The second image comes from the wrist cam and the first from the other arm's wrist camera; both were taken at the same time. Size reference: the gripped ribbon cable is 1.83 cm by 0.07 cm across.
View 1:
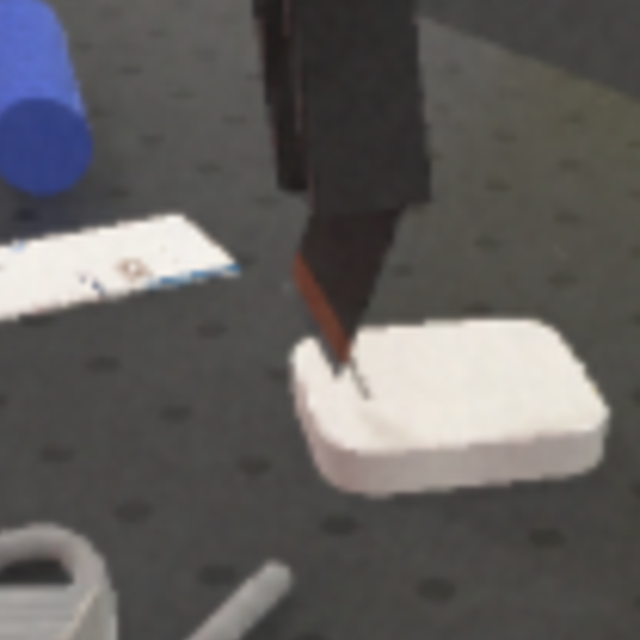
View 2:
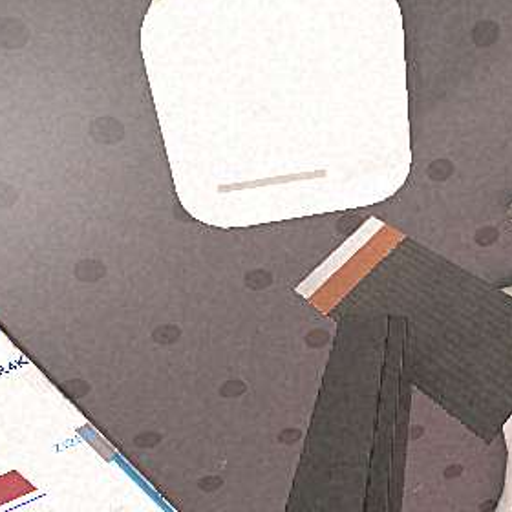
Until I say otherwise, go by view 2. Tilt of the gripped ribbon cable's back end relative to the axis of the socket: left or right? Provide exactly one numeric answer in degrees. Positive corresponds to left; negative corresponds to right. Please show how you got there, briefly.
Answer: Tip at (335, 252)
30 mm back along its center line: (448, 329)
If it were straight, that would be at (353, 392)
The difference has a component of 101.7 px right
At about 7.0 px/mm, that's 101.7 / 7.0 = 14.5 mm
Its back end leans asin(14.5 / 30) = 29° that way, so its tip points left
So: -29

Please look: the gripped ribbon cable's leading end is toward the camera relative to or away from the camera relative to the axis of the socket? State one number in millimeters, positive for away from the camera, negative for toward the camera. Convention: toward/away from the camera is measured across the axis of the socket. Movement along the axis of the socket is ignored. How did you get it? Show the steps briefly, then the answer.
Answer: View 2: tip at (335, 252), socket at (272, 181)
View 1: tip at (313, 334), socket at (355, 372)
Let g be the gap along the axis, d the offset away from view 2's camera, and s the offset to the right in view 2
s ≈ 10.1 mm
In view 2 it looks 13.0 mm out along the axis: 0.56 g + 0.83 d - 0.06 s = 13.0
In view 1 it looks 6.0 mm out along the axis: 0.89 g - 0.06 d - 0.45 s = 6.0
Solving: g = 12.4 mm, d = 8.0 mm
So: 8.0

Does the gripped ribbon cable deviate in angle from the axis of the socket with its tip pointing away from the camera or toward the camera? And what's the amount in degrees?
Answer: away, 10°

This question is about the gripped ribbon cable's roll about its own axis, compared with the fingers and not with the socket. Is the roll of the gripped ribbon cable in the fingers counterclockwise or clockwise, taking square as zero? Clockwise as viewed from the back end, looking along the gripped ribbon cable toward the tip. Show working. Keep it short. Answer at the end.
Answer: Across its tip, its midline runs from (295, 290) to (372, 217)
Square in the fingers, that would run from (289, 272) to (377, 234)
So it's rolled about 25° counterclockwise
So: counterclockwise

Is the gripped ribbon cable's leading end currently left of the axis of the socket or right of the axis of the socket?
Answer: right

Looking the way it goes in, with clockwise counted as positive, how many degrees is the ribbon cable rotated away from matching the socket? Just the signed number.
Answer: -19

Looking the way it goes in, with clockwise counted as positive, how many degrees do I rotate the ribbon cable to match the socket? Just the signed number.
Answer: +19
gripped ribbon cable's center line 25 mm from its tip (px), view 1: (346, 234)
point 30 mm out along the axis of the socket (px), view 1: (355, 201)
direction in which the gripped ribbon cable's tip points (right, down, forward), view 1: [-0.28, 0.46, 0.84]
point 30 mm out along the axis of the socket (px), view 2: (273, 297)
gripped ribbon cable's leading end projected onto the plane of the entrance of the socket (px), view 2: (330, 210)
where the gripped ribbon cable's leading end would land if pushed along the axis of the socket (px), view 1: (314, 404)

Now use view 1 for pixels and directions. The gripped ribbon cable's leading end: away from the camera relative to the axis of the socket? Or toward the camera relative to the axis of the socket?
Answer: toward

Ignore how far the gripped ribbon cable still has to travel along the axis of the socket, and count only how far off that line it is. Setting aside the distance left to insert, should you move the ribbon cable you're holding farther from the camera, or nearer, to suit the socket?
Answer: Farther

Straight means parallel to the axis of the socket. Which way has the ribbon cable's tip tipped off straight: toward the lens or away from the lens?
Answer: Away from the lens, by 28°.

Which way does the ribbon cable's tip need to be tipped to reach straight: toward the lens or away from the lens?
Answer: Toward the lens, by 28°.
